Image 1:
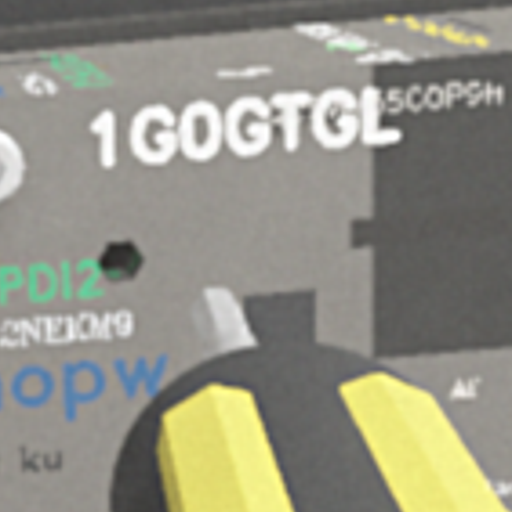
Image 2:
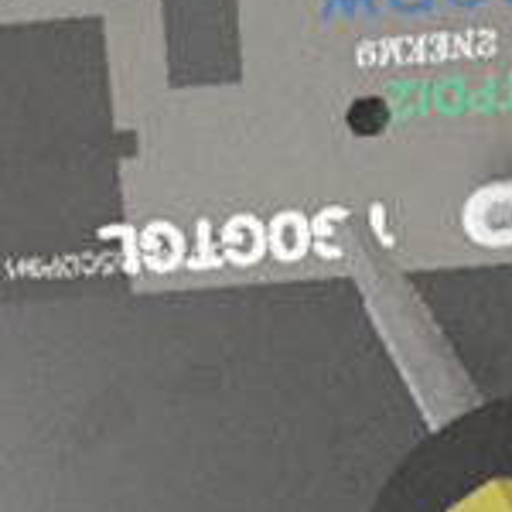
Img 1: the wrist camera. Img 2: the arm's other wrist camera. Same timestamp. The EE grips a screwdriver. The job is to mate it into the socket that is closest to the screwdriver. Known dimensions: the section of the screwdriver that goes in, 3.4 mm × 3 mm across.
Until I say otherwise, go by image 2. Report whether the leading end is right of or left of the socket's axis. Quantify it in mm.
3.3 mm left

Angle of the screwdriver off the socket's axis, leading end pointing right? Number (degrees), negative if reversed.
-8

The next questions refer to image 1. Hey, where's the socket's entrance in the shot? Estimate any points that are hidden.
(120, 261)

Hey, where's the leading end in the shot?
(214, 307)

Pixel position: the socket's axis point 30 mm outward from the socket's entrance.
(211, 371)

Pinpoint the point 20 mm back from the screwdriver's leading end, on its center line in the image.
(246, 398)

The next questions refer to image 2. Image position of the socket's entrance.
(367, 116)

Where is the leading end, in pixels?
(352, 231)

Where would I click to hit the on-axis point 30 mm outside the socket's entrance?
(419, 300)

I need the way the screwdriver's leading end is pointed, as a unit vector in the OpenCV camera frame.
[-0.15, -0.55, 0.82]

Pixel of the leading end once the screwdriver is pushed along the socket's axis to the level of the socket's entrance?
(328, 128)

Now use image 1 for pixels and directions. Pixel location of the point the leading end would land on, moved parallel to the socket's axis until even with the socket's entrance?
(159, 249)
